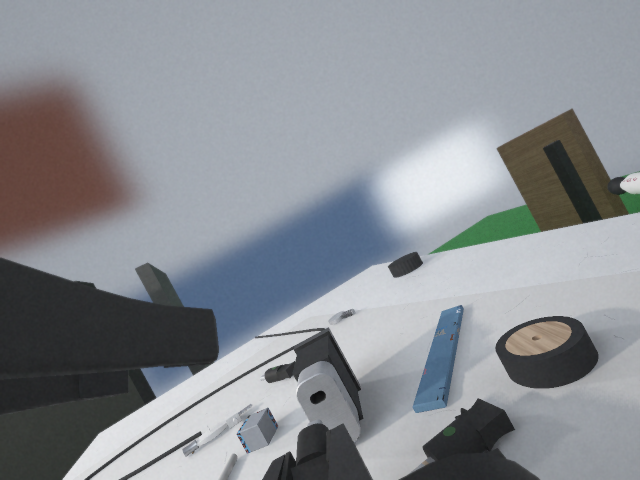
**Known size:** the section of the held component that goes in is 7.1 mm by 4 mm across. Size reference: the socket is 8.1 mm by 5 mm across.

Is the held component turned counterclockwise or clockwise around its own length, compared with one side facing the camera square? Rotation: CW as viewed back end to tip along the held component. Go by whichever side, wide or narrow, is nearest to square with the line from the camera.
counterclockwise

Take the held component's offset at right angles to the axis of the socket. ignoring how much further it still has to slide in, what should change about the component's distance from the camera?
make it farther

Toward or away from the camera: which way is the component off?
Toward the camera

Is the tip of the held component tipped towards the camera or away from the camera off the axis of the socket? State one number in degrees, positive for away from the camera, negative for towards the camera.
+1.0

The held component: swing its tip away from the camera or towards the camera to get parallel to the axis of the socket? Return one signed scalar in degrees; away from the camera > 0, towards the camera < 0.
-1.0

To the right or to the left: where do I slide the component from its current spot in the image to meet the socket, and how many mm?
To the right, 1.0 mm

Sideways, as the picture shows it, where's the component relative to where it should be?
Too far left

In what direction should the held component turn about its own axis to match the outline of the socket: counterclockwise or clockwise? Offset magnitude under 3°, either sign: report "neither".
counterclockwise

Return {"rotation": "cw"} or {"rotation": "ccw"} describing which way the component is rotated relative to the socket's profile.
{"rotation": "cw"}

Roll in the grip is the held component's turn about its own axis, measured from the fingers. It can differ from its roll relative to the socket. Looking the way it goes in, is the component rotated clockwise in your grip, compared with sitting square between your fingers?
Yes

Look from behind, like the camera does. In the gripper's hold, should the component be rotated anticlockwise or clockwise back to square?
It should be rotated anticlockwise by 6.3 degrees.

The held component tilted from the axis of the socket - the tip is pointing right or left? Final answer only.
left
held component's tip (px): (314, 425)
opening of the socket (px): (318, 397)
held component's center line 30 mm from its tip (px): (315, 470)
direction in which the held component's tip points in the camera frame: [-0.03, 0.00, 1.00]
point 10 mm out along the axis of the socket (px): (317, 407)
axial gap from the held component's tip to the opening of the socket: 28.8 mm
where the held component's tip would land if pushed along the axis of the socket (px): (316, 394)
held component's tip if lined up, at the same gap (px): (316, 428)
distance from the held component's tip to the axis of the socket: 1.7 mm
